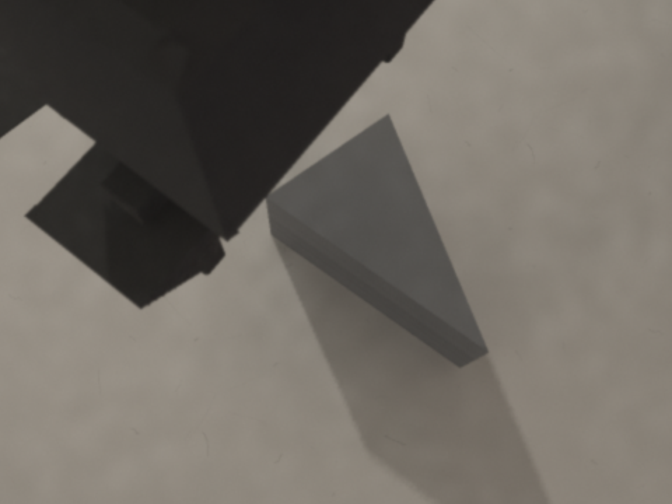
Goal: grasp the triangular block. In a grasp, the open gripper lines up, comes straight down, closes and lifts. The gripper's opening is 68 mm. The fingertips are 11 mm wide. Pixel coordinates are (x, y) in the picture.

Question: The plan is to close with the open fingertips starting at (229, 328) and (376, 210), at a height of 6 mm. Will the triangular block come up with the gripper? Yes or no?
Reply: No
